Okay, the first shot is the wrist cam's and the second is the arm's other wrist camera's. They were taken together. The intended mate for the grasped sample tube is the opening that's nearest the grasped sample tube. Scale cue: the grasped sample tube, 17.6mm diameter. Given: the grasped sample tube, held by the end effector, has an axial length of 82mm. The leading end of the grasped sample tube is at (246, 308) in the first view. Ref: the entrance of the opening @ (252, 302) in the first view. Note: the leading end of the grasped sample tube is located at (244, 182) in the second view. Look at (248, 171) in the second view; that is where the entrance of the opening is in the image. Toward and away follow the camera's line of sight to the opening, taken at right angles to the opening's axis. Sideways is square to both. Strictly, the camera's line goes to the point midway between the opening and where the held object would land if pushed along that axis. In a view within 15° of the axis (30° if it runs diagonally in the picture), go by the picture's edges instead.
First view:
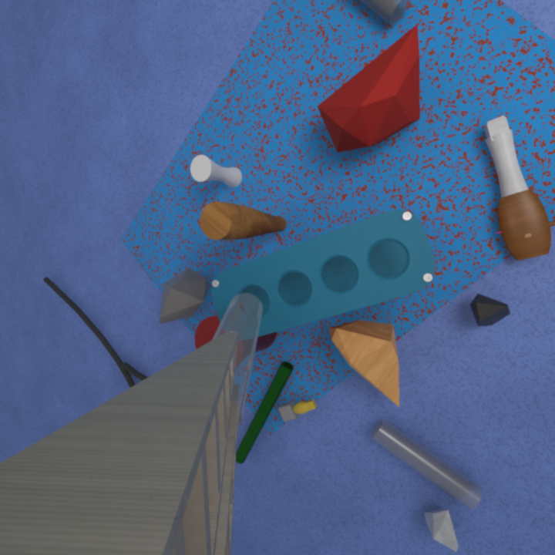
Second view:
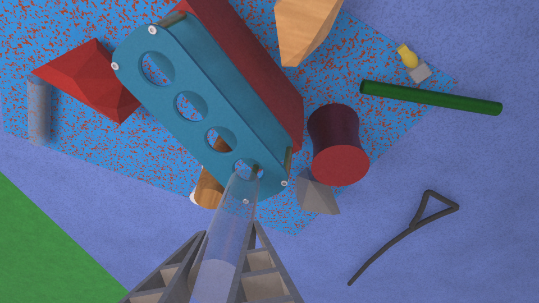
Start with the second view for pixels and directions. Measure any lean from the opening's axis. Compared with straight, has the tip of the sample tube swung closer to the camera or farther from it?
farther
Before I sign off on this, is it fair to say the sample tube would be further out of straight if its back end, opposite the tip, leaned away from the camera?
No
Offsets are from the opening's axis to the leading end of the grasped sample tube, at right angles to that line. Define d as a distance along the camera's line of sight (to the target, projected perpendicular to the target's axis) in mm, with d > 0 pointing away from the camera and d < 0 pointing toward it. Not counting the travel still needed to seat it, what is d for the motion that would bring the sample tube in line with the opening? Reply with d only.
2.0
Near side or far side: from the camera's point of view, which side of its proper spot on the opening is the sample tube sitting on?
Near side
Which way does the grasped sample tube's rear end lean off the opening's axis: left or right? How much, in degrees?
1 degree right
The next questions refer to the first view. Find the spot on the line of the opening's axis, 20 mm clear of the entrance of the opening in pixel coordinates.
(237, 308)
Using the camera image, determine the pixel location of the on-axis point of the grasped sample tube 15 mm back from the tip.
(242, 319)
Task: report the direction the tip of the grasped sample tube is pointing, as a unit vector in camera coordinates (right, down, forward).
[0.03, -0.28, 0.96]
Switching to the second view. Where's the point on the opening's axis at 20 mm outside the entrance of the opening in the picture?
(241, 193)
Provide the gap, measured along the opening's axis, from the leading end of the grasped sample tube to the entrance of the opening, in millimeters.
13.1
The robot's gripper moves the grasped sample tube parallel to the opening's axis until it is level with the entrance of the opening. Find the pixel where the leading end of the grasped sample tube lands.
(249, 168)
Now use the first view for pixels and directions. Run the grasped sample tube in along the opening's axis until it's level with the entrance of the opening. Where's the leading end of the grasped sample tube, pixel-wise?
(255, 304)
